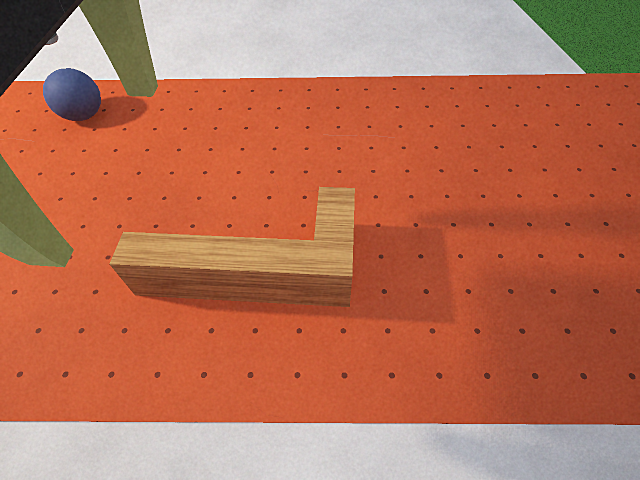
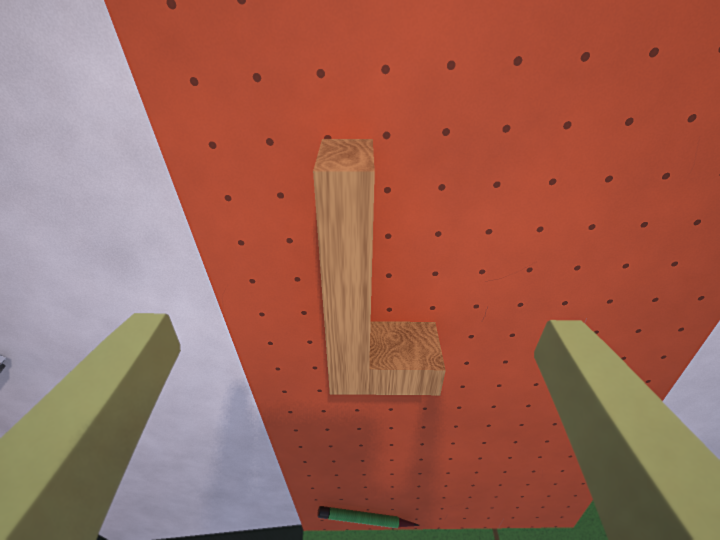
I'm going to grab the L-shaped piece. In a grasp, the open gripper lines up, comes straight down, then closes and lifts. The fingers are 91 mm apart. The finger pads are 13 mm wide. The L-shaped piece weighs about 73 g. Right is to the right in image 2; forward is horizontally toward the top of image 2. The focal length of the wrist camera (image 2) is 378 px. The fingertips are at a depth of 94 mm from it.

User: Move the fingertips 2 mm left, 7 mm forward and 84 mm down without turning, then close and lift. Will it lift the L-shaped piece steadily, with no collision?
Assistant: Yes.

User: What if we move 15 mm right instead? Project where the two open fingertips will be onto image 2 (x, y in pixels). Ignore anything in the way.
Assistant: (236, 330) and (602, 337)

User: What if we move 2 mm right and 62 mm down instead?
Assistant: (245, 211) and (484, 216)

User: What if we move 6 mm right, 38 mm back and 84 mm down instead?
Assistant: (280, 260) and (466, 264)
